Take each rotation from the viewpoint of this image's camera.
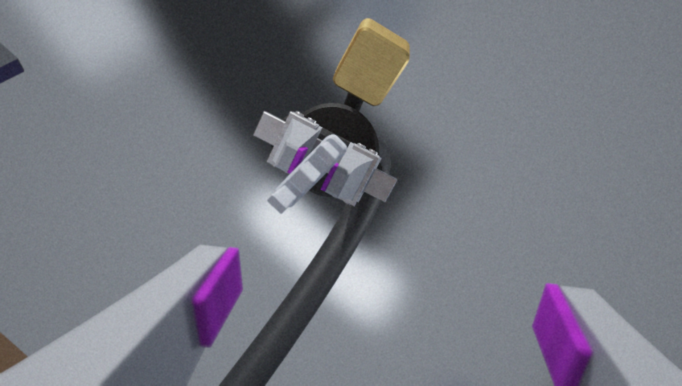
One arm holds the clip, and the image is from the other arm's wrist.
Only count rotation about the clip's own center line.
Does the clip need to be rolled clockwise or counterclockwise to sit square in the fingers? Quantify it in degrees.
18° counterclockwise
